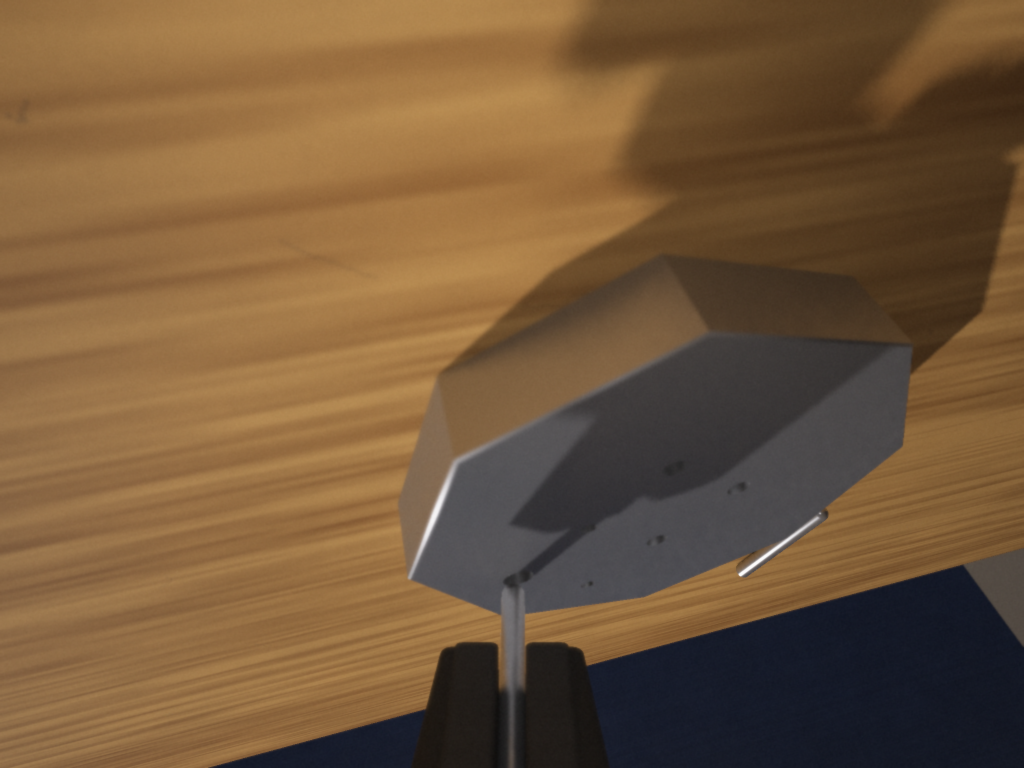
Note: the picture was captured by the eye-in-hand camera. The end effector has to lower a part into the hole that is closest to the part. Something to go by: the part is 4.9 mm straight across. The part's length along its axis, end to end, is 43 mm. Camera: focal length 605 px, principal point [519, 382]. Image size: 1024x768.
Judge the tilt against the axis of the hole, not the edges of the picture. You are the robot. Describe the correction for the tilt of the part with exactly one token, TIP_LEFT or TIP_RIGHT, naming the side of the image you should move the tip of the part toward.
TIP_LEFT

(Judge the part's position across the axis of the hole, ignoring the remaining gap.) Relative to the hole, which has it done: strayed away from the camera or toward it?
away

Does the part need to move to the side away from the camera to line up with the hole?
No

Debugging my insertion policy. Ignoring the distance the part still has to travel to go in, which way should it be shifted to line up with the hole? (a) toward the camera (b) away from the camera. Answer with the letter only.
a

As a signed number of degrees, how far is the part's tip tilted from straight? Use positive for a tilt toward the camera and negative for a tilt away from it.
-16°

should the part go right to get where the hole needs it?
yes

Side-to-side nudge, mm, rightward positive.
1.4 mm

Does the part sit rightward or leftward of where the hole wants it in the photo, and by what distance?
Leftward, 1.4 mm
